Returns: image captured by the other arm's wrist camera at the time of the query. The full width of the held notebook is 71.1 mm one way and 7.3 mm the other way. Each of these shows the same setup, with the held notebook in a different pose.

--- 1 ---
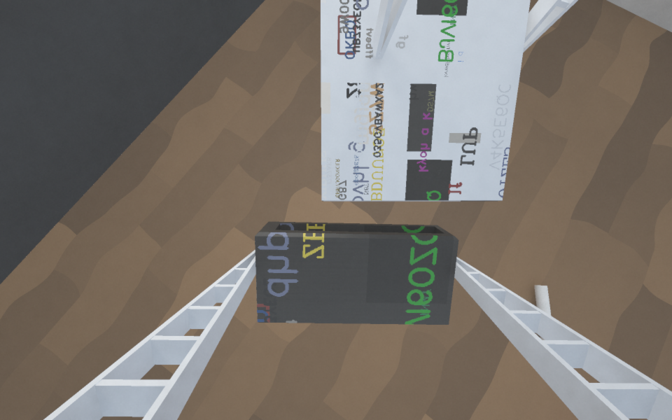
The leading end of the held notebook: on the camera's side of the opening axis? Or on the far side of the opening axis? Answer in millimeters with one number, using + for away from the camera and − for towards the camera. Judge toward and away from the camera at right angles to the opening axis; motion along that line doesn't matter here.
-12
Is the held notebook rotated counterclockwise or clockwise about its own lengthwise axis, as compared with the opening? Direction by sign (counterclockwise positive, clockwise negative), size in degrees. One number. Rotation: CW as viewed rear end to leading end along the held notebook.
1
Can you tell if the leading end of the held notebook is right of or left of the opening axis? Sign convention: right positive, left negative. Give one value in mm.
21
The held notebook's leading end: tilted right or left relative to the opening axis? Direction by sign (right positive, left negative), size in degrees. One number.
1
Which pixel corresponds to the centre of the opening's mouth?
(359, 228)

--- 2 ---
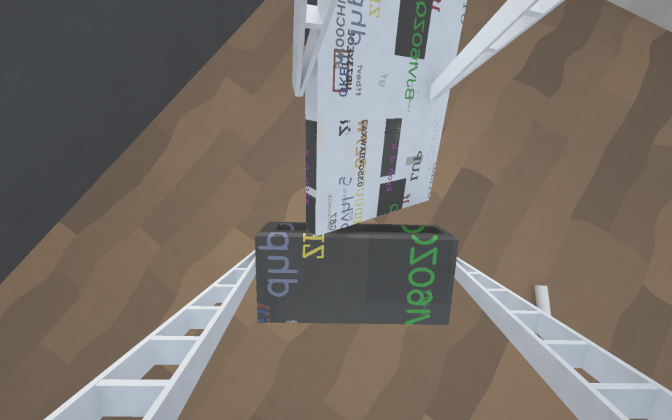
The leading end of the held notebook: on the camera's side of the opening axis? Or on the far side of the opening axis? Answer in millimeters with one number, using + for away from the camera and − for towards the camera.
2
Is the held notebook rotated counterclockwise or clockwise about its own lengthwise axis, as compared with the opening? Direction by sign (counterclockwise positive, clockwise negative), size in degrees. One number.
36
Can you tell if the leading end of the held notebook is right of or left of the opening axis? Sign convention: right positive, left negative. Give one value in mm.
7
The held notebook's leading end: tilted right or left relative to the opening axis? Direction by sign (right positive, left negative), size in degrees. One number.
-2
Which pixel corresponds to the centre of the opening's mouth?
(359, 228)

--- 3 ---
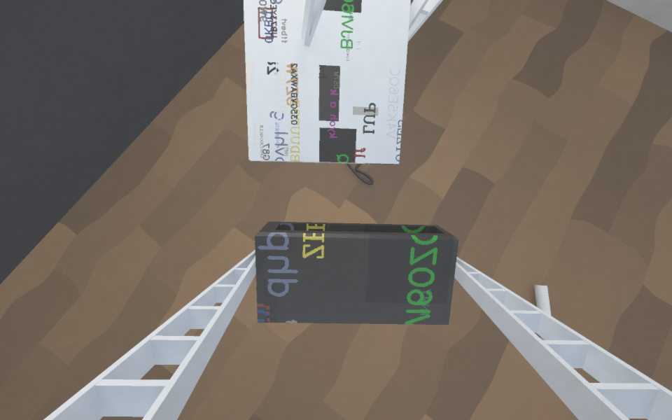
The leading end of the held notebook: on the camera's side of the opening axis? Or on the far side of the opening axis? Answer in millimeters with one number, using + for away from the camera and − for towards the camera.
10
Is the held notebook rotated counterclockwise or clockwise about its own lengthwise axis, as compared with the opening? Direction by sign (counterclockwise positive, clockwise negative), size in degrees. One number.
4
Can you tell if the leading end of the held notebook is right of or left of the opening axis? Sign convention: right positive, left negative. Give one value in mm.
-17
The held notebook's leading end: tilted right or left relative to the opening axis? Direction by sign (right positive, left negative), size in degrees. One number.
0
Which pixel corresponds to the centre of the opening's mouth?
(359, 228)

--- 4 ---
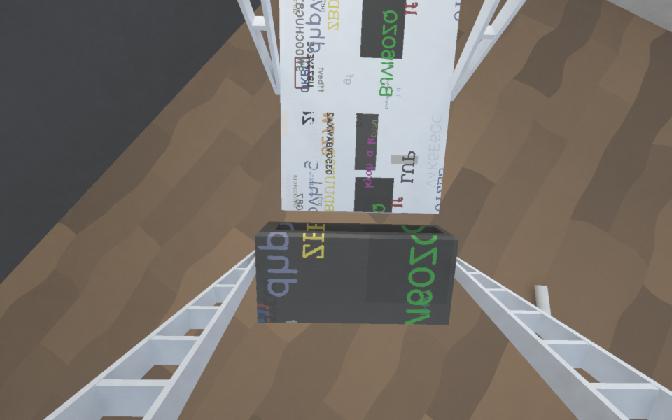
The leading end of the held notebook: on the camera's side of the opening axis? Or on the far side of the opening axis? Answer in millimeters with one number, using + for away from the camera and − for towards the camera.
0
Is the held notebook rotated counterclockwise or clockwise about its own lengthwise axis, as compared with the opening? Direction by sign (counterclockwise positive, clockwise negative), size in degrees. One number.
0
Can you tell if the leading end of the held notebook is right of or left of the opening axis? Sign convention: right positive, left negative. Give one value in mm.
0
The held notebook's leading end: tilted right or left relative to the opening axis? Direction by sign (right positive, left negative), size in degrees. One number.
0
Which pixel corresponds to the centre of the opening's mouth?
(359, 228)

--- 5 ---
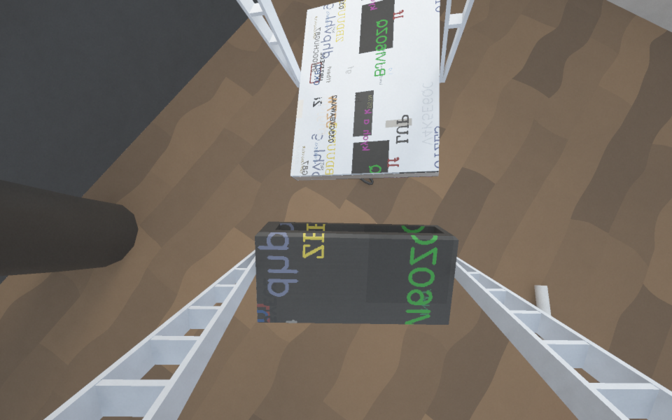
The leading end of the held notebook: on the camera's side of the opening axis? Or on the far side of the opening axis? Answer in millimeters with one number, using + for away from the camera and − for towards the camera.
7
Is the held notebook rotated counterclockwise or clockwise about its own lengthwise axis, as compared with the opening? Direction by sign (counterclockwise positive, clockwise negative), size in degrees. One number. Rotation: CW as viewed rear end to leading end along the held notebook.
-21
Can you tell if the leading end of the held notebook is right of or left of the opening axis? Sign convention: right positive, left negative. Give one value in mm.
-1
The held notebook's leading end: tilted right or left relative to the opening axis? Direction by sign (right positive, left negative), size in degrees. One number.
-1
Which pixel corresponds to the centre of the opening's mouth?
(359, 228)

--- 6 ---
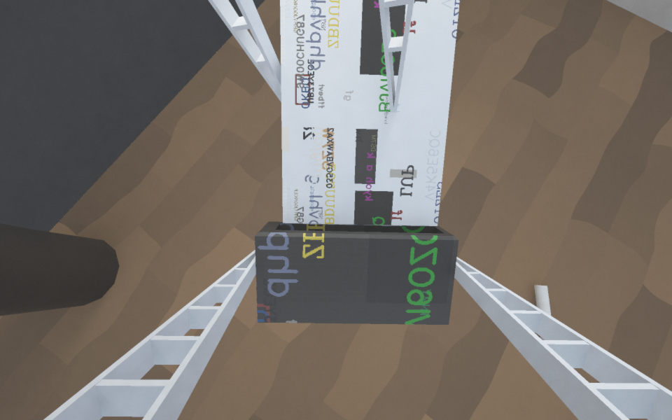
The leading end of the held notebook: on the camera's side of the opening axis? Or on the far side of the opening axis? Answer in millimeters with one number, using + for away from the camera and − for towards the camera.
1
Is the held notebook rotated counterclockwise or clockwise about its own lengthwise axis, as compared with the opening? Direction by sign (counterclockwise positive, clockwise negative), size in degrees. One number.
0
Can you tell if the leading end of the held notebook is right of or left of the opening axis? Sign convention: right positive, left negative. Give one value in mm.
0
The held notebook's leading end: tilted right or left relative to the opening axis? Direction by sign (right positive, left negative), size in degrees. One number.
0
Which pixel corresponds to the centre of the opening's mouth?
(359, 228)

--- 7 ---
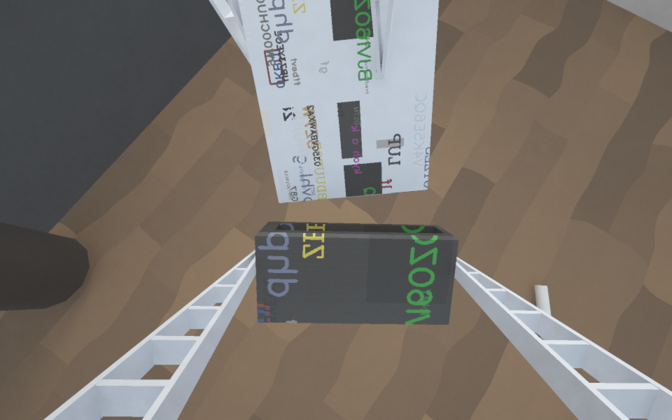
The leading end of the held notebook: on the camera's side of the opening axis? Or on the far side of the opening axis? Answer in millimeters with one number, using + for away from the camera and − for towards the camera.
8
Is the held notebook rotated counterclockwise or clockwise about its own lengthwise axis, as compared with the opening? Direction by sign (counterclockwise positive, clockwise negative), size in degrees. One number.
-1
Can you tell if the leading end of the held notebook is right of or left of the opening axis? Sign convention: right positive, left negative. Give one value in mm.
-4
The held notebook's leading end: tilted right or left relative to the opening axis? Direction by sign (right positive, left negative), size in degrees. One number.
6
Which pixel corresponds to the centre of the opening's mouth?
(359, 228)
